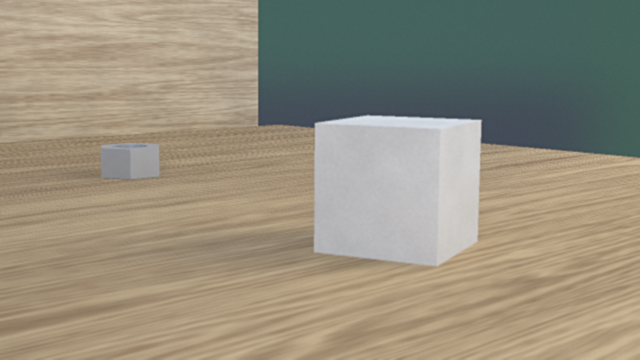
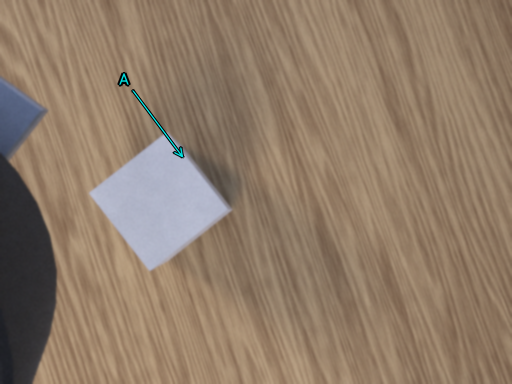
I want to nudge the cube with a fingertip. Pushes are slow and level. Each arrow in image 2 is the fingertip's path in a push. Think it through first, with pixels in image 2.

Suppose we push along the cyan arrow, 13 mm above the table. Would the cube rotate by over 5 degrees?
Center of mass: [167, 202]
Path: [133, 90] to [182, 156]
Looking along the push, its line passes 20 mm left of the center of mass.
Pushing on the left turns it clockwise.
Answer: Yes.
